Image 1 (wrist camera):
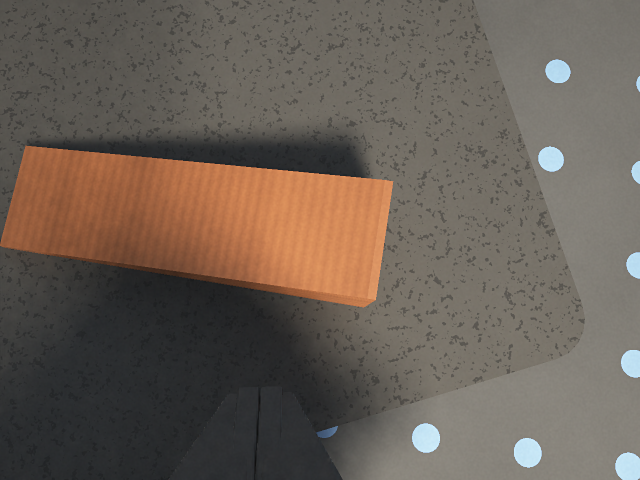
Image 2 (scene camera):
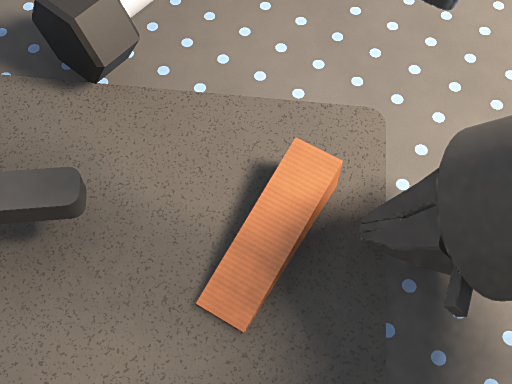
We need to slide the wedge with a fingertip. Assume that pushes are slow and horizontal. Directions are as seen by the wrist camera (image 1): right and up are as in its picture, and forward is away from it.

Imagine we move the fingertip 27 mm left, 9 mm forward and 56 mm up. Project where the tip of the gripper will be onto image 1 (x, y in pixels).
[160, 181]

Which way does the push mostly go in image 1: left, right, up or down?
up

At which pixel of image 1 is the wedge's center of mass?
[238, 228]

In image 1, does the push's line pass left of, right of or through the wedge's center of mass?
Left of it

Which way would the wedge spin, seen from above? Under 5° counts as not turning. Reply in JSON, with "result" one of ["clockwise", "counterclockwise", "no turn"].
{"result": "clockwise"}

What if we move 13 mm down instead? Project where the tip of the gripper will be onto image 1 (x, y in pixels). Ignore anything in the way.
[259, 459]

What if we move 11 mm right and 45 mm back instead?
[299, 477]
